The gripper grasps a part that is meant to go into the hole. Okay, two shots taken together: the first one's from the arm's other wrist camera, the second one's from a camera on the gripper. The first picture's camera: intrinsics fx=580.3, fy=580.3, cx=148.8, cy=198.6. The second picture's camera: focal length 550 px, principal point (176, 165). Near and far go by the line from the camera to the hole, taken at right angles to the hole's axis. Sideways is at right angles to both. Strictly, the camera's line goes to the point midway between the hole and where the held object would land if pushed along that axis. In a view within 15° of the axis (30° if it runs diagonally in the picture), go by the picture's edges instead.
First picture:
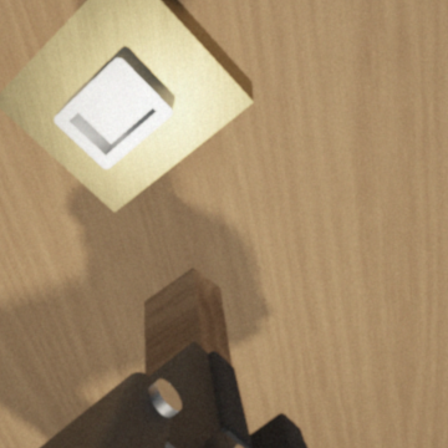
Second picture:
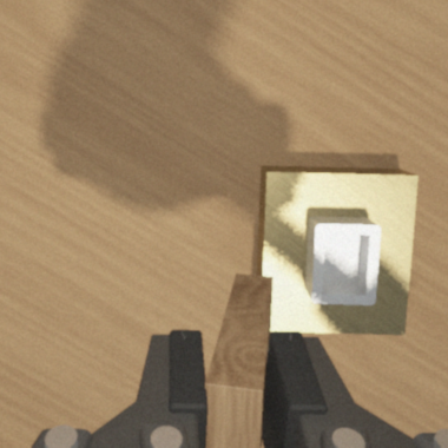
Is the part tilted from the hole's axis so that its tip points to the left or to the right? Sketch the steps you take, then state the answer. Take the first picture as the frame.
Tip at (181, 294)
10 mm back along its center line: (184, 327)
If it were straight, that would be at (178, 323)
The difference has a component of 7.3 px to the right
At about 4.5 px/mm, that's 7.3 / 4.5 = 1.6 mm
Its back end leans asin(1.6 / 10) = 9° that way, so its tip points to the left
Answer: Left

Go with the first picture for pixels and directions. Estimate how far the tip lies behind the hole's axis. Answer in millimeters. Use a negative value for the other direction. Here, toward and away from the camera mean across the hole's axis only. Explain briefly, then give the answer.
The first picture: tip at (181, 294), hole at (112, 116)
The second picture: tip at (253, 303), hole at (345, 264)
Let g be the gap along the axis, d the offset away from the first picture's camera, and s the offset to the right in the first picture
s ≈ 28.6 mm
In the first picture it looks 30.9 mm out along the axis: 0.43 g + 0.88 d - 0.18 s = 30.9
In the second picture it looks -7.0 mm out along the axis: 0.4 g - 0.9 d - 0.16 s = -7.0
Solving: g = 41.0 mm, d = 20.9 mm
Answer: 20.9

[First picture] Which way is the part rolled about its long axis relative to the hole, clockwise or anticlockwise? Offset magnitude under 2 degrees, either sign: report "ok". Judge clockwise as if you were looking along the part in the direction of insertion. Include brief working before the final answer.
Across its tip, its midline runs from (158, 310) to (206, 277)
Matched to the hole, that would run from (158, 310) to (206, 277)
So it's rolled about 0°
Answer: ok

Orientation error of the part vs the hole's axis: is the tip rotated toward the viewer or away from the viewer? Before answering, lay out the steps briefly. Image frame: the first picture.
Tip at (181, 294)
10 mm back along its center line: (184, 327)
If it were straight, that would be at (178, 323)
The difference has a component of 2.4 px away from the viewer
At about 3.35 px/mm, that's 2.4 / 3.35 = 0.7 mm
Its back end leans asin(0.7 / 10) = 4° that way, so its tip points toward the viewer
Answer: Toward
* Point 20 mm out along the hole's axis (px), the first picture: (97, 148)
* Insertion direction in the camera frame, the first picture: [0.13, -0.52, 0.85]
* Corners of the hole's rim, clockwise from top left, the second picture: (325, 233), (370, 235), (365, 295), (322, 294)
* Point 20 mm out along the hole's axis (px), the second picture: (364, 286)
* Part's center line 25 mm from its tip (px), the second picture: (245, 350)
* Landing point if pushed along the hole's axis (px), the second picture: (239, 256)
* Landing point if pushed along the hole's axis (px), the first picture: (192, 203)

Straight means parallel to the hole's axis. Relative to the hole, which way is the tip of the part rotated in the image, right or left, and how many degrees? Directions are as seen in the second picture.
Right, 9 degrees

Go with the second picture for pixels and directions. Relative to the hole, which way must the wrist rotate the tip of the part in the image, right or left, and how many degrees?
Left, 9 degrees
